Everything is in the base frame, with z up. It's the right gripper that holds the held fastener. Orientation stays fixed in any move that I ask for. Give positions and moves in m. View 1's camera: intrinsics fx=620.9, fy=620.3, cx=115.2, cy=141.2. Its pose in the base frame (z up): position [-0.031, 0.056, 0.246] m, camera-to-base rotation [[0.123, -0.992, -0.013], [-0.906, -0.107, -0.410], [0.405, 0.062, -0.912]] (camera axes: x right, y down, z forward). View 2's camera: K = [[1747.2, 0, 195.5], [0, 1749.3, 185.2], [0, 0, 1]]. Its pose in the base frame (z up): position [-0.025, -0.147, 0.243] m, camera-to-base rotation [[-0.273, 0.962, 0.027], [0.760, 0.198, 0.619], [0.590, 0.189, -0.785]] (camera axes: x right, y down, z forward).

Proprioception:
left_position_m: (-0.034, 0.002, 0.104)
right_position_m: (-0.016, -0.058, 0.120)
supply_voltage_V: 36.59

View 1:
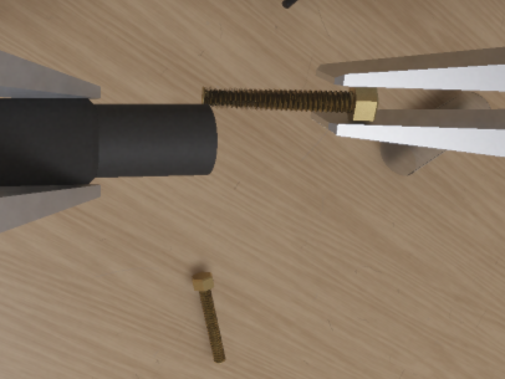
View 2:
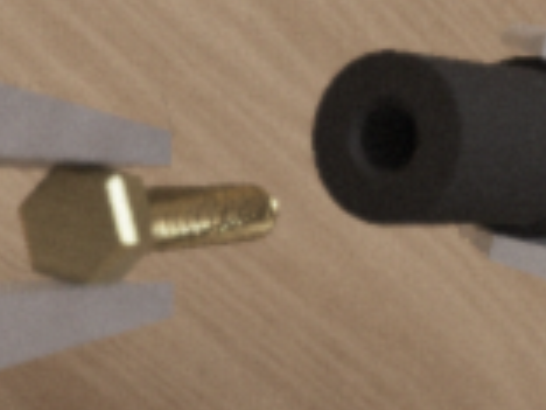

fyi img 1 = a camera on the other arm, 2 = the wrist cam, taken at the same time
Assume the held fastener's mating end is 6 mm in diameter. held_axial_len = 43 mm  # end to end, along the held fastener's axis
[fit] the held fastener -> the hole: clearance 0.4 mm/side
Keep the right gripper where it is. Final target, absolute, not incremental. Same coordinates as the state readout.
(-0.016, -0.058, 0.120)
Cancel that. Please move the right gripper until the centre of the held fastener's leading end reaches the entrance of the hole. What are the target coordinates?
(-0.027, -0.054, 0.131)
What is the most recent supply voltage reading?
36.59 V
